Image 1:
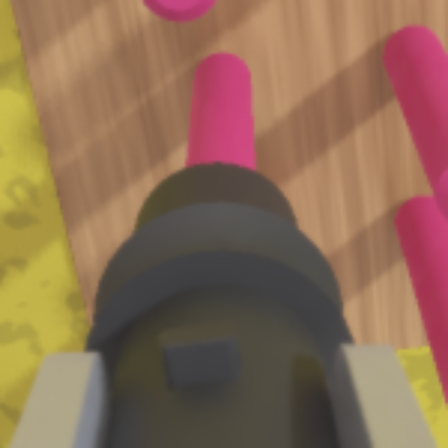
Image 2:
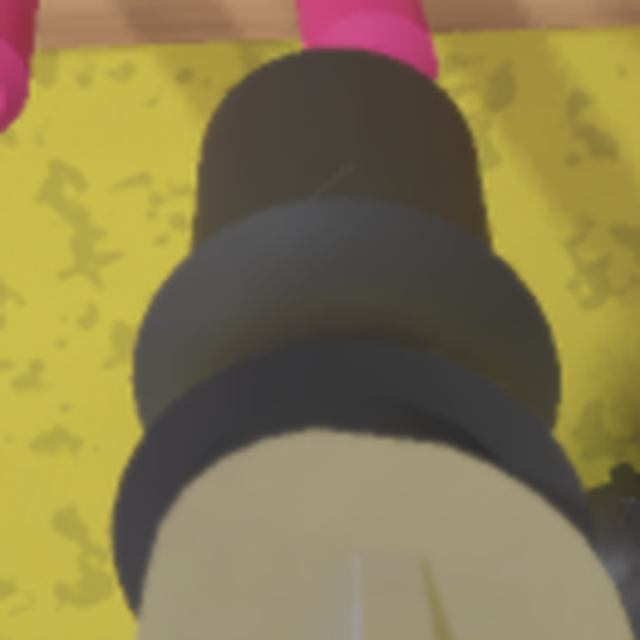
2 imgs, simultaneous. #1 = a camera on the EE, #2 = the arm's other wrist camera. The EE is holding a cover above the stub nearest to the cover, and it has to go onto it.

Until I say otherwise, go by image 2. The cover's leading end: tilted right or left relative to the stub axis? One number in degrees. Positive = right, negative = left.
4.3
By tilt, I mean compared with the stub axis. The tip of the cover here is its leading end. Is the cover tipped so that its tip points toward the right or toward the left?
Its tip points toward the right.
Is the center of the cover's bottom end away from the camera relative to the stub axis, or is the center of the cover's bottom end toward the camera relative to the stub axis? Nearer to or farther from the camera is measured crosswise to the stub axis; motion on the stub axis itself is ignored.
Toward
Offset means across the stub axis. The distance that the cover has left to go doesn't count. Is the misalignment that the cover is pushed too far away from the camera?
No
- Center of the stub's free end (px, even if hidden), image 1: (218, 231)
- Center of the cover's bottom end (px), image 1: (216, 241)
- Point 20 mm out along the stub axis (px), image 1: (217, 299)
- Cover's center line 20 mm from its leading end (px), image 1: (218, 305)
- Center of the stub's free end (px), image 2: (375, 82)
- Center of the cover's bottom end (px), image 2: (337, 169)
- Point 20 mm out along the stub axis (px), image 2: (408, 233)
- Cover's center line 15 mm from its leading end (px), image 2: (341, 292)
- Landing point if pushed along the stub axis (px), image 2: (322, 79)
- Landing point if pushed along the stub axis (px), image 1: (217, 202)
